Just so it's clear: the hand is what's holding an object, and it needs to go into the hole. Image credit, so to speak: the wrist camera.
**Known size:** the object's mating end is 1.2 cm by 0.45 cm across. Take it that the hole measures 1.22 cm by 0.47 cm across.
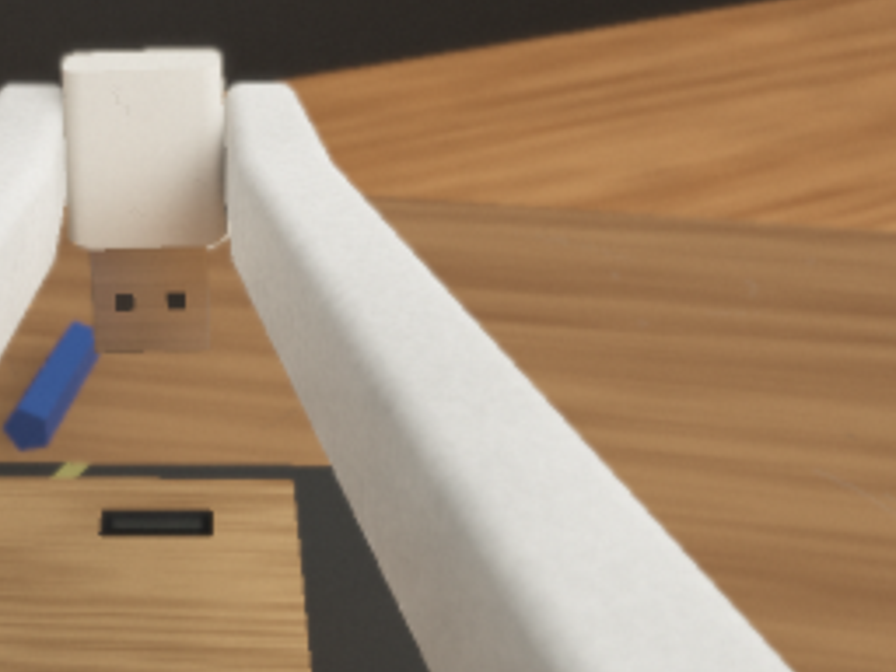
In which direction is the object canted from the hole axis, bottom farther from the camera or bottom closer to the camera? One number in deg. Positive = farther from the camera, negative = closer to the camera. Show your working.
Bottom at [152, 343]
30 mm back along its center line: [141, 64]
If it were straight, that would be at [147, 68]
The difference has a component of 4.7 px farther from the camera
At about 3.03 px/mm, that's 4.7 / 3.03 = 1.6 mm
Its back end leans asin(1.6 / 30) = 3° that way, so its bottom points closer to the camera
Answer: -3
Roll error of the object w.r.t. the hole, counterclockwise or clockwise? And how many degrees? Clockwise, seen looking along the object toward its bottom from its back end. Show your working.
Across its bottom, its midline runs from [95, 345] to [210, 341]
Matched to the hole, that would run from [95, 344] to [210, 342]
So it's rolled about 2° counterclockwise
Answer: counterclockwise, 2°
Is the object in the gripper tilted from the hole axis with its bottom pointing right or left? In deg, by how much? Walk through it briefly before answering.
Bottom at [152, 343]
30 mm back along its center line: [141, 64]
If it were straight, that would be at [147, 68]
The difference has a component of 5.7 px left
At about 10.1 px/mm, that's 5.7 / 10.1 = 0.6 mm
Its back end leans asin(0.6 / 30) = 1° that way, so its bottom points right
Answer: right, 1°
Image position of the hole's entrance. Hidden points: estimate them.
[156, 522]
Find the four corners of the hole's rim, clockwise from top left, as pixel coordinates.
[101, 508], [212, 509], [212, 537], [98, 536]
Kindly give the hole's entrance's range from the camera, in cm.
15.5 cm
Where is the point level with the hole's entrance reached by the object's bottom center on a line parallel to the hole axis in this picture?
[156, 523]
